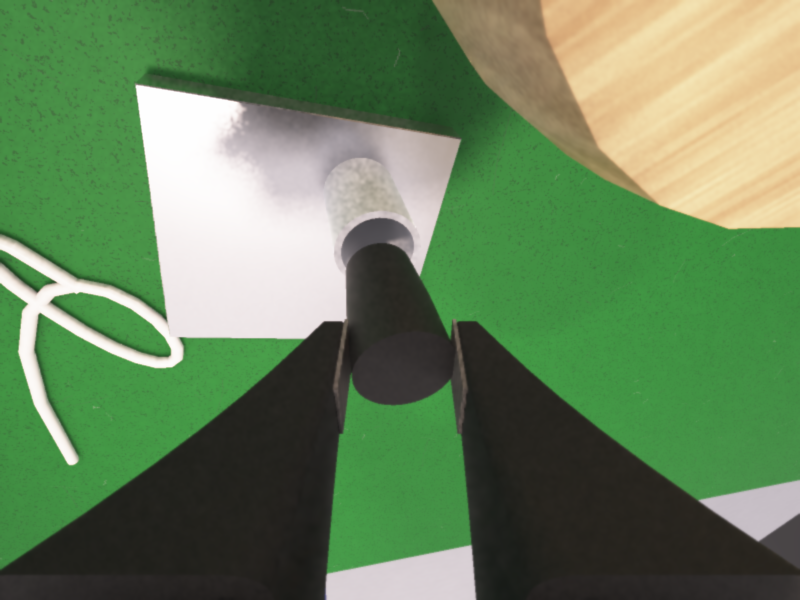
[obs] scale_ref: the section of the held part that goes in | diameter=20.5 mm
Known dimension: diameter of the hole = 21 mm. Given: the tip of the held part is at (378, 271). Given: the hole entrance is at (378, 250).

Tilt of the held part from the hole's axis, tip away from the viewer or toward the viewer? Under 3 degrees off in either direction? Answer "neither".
neither
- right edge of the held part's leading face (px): (410, 262)
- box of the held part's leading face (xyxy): [345, 242, 411, 297]
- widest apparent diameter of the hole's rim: 74 px
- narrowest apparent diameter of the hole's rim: 61 px
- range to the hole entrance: 12.1 cm
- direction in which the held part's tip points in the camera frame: [-0.19, -0.62, 0.76]
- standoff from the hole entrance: 0.97 cm
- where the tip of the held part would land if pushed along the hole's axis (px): (372, 251)
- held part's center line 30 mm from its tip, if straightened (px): (403, 353)
